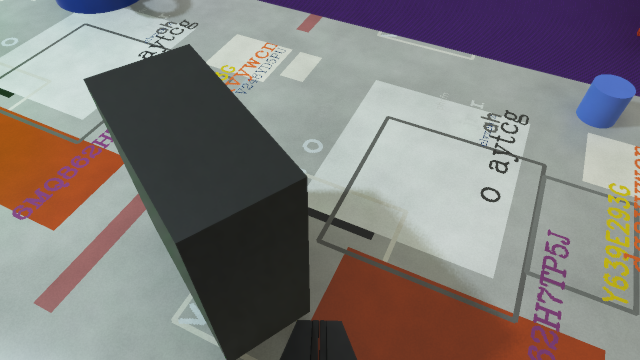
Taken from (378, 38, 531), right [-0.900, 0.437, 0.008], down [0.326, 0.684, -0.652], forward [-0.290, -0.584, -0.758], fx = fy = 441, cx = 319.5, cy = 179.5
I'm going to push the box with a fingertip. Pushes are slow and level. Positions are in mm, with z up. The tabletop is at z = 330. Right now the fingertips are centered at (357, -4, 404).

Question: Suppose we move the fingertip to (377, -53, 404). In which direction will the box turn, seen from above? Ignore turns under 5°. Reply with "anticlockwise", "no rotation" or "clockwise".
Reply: clockwise

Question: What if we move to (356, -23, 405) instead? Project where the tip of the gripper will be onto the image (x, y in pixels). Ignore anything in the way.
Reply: (295, 287)

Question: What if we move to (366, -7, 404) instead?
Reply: (284, 349)

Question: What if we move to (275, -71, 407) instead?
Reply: (424, 115)

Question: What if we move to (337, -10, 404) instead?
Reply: (369, 297)
